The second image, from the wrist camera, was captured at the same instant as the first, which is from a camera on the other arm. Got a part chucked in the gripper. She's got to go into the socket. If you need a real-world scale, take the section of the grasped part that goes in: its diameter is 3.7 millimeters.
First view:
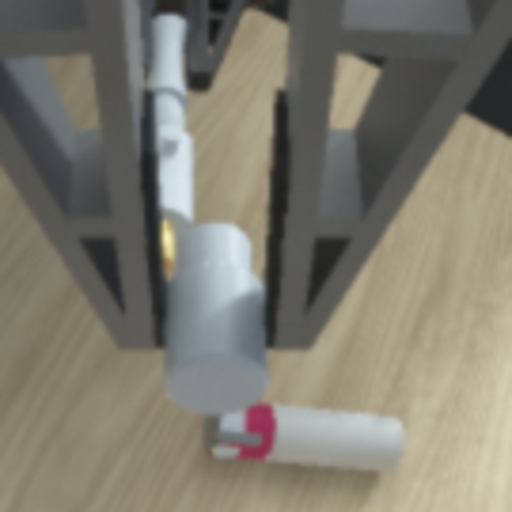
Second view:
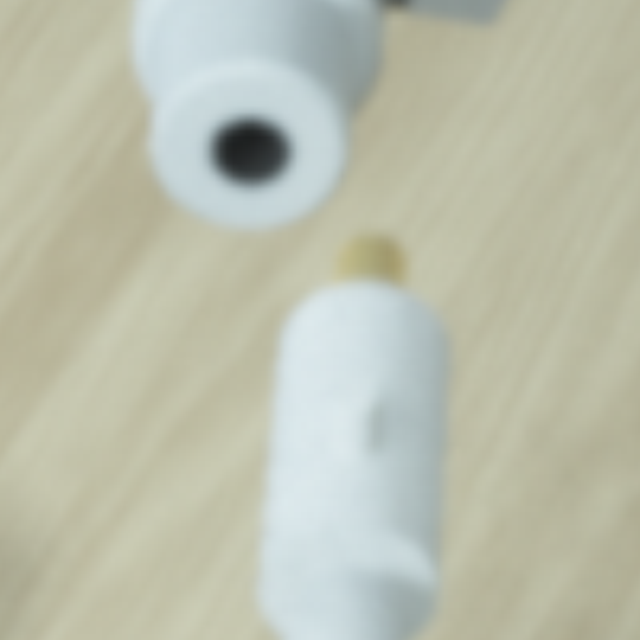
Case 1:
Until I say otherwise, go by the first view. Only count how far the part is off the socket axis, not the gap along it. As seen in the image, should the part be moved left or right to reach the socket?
Right

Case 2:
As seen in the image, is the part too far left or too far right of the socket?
Too far left

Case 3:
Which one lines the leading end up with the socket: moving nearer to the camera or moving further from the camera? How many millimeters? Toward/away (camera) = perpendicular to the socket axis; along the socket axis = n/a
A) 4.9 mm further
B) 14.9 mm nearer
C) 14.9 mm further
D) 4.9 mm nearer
D

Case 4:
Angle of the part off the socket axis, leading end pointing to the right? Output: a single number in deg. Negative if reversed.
-1

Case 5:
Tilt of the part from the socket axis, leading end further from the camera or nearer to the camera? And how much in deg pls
0 degrees
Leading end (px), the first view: (160, 264)
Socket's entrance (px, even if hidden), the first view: (212, 246)
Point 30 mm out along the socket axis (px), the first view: (208, 104)
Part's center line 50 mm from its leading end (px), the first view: (167, 47)
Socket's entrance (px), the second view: (250, 152)
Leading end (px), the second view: (371, 261)
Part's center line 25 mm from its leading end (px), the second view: (349, 595)
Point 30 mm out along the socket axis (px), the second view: (216, 556)
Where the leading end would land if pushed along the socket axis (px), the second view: (372, 248)
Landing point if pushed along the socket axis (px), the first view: (160, 270)

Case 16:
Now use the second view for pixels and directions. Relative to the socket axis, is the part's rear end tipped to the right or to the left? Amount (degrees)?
Left, 1 degree

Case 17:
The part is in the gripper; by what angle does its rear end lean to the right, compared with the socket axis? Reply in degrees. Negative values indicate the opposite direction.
-1

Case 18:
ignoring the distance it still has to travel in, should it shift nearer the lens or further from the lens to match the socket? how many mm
nearer the lens, 5.6 mm
